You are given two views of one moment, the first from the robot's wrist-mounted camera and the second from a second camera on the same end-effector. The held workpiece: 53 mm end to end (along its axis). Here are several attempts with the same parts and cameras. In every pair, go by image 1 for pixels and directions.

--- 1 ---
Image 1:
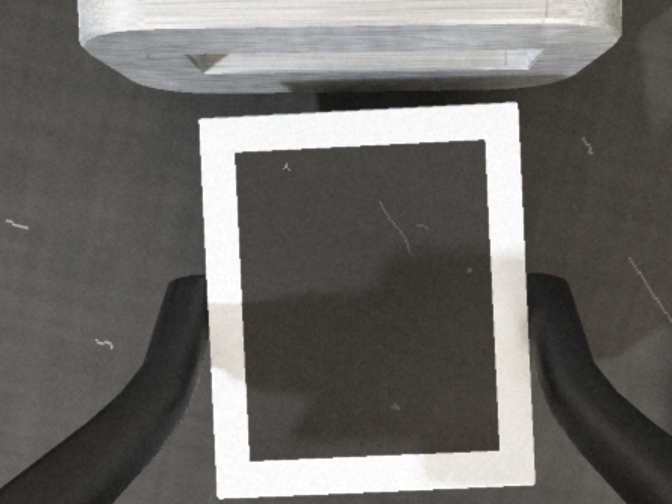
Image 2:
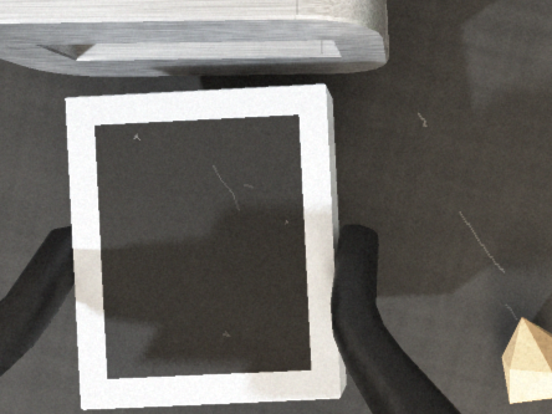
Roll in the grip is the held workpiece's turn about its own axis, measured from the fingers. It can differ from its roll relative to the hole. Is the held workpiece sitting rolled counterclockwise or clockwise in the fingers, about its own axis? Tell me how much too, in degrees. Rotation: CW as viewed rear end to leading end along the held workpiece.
Counterclockwise, 0.1°
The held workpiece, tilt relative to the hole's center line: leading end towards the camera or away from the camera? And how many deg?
Away, 6.1°
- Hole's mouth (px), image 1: [366, 62]
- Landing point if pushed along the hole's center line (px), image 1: [357, 72]

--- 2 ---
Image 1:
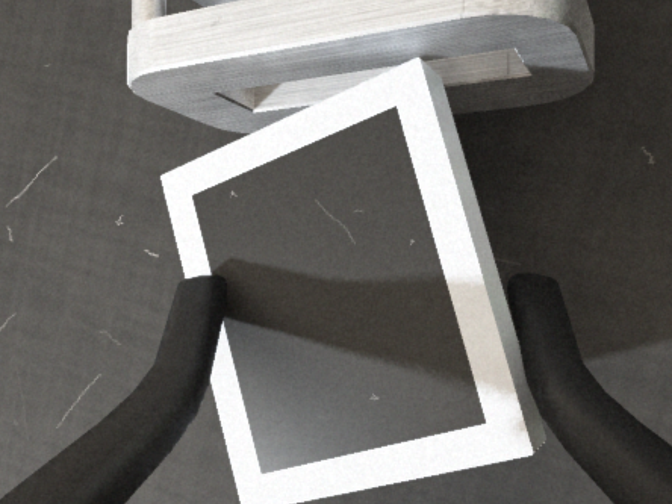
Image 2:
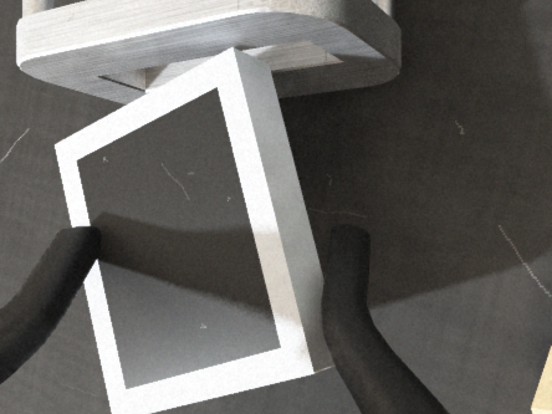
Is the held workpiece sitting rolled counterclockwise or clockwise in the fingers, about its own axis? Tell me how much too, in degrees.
Counterclockwise, 24.5°
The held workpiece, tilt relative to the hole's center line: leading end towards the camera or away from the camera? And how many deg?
Away, 6.3°
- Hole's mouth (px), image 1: [366, 84]
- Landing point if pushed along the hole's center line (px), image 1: [294, 85]

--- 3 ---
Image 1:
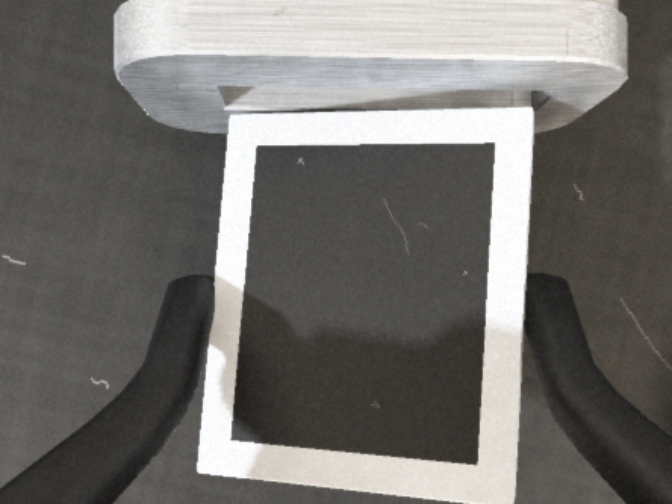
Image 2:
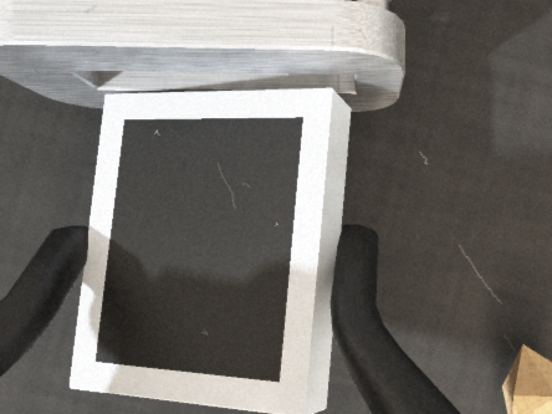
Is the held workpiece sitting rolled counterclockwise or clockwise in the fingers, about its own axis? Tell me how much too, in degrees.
Counterclockwise, 13.5°
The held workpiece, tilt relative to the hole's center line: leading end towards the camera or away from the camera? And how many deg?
Away, 5.9°
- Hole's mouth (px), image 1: [384, 100]
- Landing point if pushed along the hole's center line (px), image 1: [380, 110]
